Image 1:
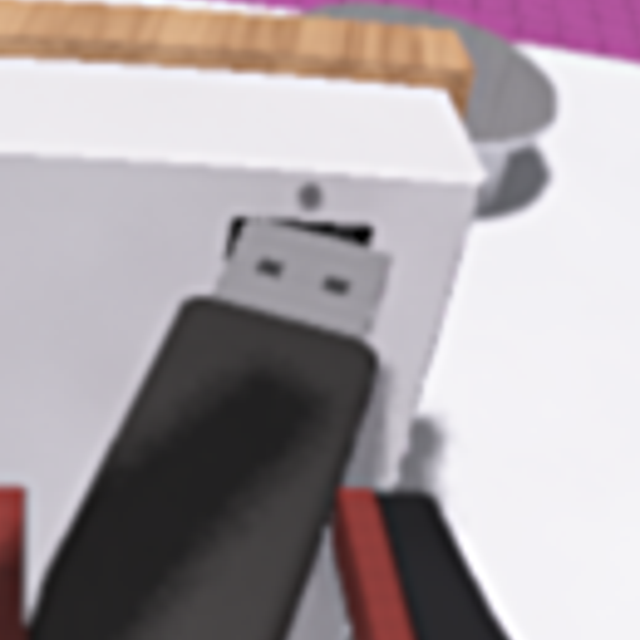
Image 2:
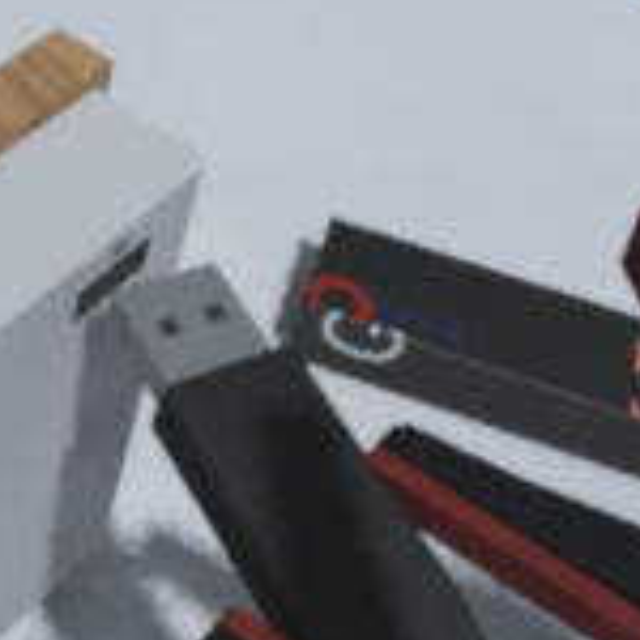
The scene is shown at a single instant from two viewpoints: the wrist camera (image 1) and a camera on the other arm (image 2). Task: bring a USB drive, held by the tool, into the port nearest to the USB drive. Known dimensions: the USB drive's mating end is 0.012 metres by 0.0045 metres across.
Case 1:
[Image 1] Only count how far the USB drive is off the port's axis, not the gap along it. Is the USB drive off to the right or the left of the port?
It's off to the right.
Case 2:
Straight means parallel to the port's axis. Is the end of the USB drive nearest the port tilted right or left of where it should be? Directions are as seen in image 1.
right
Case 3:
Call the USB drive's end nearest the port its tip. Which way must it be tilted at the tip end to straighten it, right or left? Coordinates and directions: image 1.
left
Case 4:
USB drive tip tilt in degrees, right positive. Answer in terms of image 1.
22.9
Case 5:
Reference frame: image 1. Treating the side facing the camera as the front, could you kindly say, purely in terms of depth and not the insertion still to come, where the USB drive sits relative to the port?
In front of it
